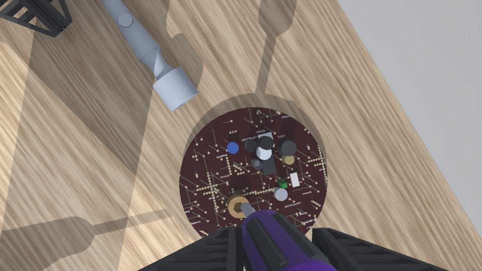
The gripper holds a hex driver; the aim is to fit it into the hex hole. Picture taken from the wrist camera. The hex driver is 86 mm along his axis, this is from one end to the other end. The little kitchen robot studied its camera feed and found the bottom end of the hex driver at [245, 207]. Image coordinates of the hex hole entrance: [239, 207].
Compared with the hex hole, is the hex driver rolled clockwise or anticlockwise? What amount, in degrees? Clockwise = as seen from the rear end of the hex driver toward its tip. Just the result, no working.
Clockwise, 11°
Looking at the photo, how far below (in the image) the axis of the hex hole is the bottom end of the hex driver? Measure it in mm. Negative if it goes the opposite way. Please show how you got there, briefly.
Tip at [245, 207], hex hole at [239, 207]
Gap along the axis ≈ 11.6 mm
Pushed straight in, it lands at [241, 201]
Its miss has a component of 5.9 px toward the top of the picture
Scale that way ≈ 2.21 px/mm
Offset = 5.9 / 2.21 = 2.7 mm
Answer: -2.7
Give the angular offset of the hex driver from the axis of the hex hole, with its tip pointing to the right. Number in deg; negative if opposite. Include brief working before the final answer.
Tip at [245, 207]
50 mm back along its center line: [271, 246]
If it were straight, that would be at [271, 246]
The difference has a component of 0.0 px to the right
At about 3.47 px/mm, that's 0.0 / 3.47 = 0.0 mm
Its rear end leans asin(0.0 / 50) = 0° that way
Answer: 0
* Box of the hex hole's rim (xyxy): [234, 202, 244, 212]
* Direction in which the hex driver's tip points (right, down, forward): [-0.13, -0.03, 0.99]
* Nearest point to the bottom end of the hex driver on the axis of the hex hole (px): [242, 213]
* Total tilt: 0°
